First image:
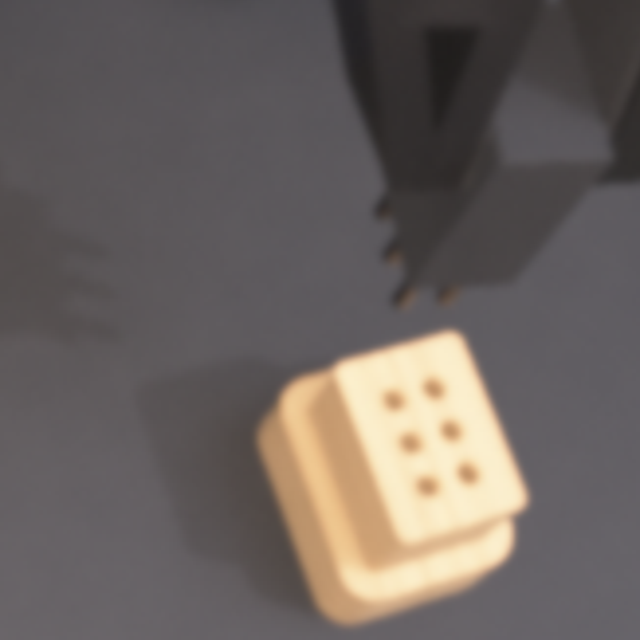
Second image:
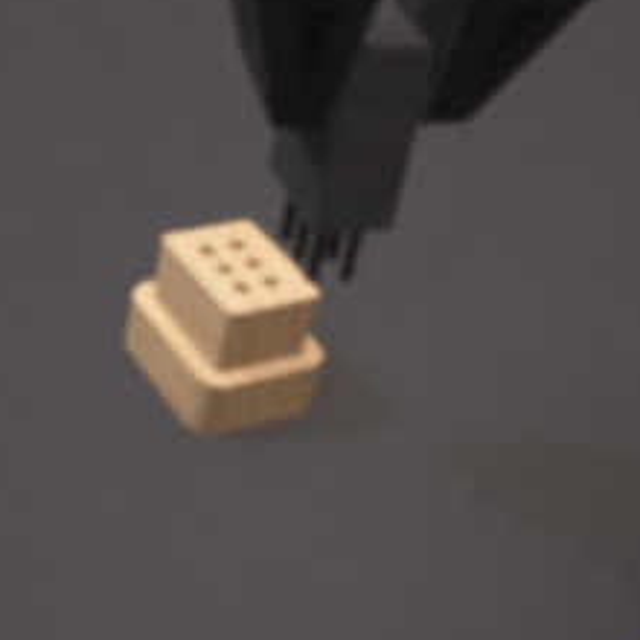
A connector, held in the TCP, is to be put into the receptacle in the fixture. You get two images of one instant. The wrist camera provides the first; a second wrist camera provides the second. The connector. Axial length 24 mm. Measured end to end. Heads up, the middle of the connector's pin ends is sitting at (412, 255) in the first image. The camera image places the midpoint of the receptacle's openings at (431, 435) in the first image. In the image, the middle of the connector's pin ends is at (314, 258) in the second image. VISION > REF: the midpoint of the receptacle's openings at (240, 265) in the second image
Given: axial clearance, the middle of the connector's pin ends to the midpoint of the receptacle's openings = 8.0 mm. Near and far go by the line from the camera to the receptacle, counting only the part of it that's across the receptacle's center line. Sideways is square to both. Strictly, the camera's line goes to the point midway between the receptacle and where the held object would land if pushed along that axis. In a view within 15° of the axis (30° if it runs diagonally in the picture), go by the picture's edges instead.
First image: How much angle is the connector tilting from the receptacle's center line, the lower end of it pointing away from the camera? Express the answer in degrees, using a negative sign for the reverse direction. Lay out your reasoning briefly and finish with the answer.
Lower end at (412, 255)
20 mm back along its center line: (512, 114)
If it were straight, that would be at (515, 113)
The difference has a component of 2.4 px closer to the camera
At about 12.13 px/mm, that's 2.4 / 12.13 = 0.2 mm
Its tail end leans asin(0.2 / 20) = 1° that way, so its lower end points farther from the camera
Answer: 1
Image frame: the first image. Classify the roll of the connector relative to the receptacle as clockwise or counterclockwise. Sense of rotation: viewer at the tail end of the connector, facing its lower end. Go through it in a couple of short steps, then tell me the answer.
Across its lower end, its midline runs from (384, 256) to (440, 254)
Matched to the receptacle, that would run from (386, 262) to (438, 248)
So it's rolled about 12° clockwise
Answer: Clockwise
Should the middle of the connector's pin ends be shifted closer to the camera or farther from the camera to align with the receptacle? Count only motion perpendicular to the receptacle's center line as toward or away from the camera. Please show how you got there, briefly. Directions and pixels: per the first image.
The first image: lower end at (412, 255), receptacle at (431, 435)
The second image: lower end at (314, 258), receptacle at (240, 265)
Let g be the gap along the axis, d the offset away from the first image's camera, and s the offset to the right in the first image
s ≈ -9.6 mm
In the first image it looks 8.4 mm out along the axis: 0.51 g + 0.86 d + 0.05 s = 8.4
In the second image it looks 2.0 mm out along the axis: 0.84 g - 0.49 d + 0.2 s = 2.0
Solving: g = 7.9 mm, d = 5.6 mm
Answer: Closer
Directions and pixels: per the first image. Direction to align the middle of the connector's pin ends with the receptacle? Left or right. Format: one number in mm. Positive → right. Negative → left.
9.6
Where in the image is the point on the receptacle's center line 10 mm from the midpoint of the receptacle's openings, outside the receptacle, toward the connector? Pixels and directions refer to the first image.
(481, 381)
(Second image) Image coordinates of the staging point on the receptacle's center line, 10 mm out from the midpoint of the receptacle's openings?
(257, 180)
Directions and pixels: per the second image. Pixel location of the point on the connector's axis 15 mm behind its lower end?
(347, 115)
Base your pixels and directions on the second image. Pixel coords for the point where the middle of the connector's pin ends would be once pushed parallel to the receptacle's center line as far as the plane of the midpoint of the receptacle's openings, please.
(297, 327)
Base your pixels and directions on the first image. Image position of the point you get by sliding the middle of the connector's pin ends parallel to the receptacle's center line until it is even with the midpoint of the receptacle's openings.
(377, 303)
